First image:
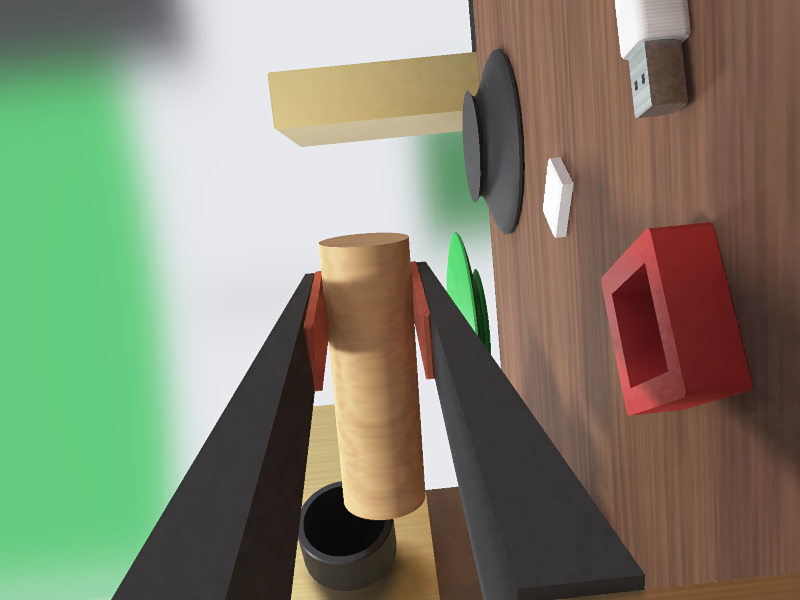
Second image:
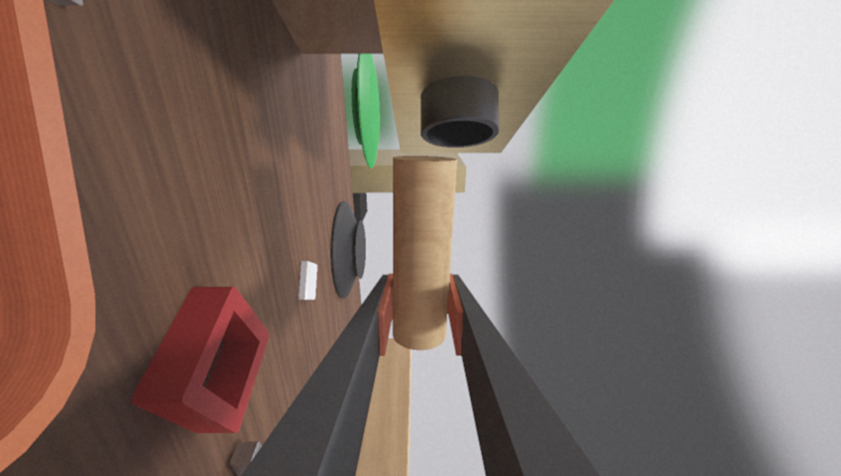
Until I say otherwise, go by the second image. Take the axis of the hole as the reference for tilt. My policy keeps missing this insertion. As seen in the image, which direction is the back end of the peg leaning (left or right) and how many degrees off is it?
Left, 3 degrees

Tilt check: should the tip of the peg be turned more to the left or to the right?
left

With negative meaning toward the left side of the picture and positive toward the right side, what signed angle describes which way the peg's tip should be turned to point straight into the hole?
-3°

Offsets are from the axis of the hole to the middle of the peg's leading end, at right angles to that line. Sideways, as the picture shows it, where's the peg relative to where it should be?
Too far left

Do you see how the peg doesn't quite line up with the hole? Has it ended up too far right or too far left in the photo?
It's ended up too far left.

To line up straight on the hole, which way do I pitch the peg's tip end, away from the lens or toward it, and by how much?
Away from the lens, 23°

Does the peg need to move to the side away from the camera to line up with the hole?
Yes

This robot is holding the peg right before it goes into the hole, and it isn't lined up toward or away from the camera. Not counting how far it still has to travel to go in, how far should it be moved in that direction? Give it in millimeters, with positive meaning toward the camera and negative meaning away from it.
-1 mm
